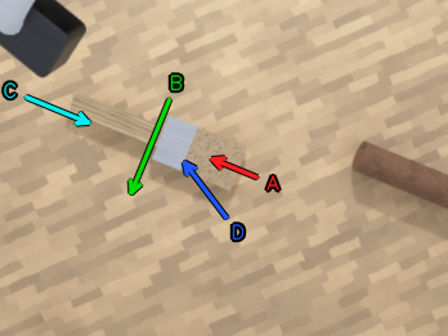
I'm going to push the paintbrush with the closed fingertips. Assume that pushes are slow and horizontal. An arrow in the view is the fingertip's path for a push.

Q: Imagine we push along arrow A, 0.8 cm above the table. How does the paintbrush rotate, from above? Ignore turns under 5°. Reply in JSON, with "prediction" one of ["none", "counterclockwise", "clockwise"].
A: {"prediction": "none"}
